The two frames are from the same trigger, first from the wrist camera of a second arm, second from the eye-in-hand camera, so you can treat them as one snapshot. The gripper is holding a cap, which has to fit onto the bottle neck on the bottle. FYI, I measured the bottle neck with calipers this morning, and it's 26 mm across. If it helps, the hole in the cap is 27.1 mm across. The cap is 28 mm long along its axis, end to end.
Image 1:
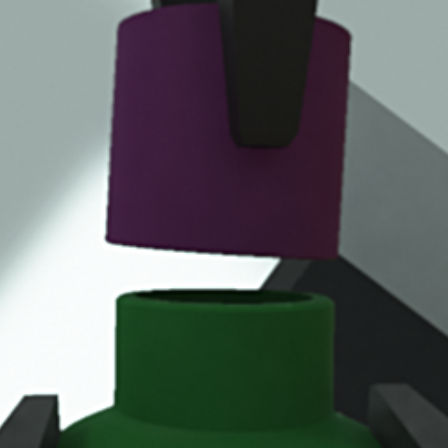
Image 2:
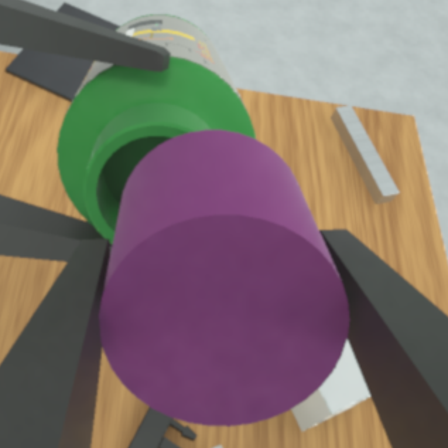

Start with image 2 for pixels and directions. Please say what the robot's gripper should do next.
Swing the cap's rear end 2 degrees toward the viewer, pivoting on its leading end. Shift the cap 9.1 mm to the left and 2.4 mm toward the viewer. Then push it straight on.
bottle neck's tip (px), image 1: (223,295)
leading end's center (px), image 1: (219,249)
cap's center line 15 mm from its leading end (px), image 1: (226,136)
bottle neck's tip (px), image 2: (156,193)
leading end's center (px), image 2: (211,214)
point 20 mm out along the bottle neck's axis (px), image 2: (155,250)
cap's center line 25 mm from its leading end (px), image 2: (221,309)
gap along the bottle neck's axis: 5.2 mm
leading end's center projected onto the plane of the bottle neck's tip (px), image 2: (209,201)
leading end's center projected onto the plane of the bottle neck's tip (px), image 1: (219,289)
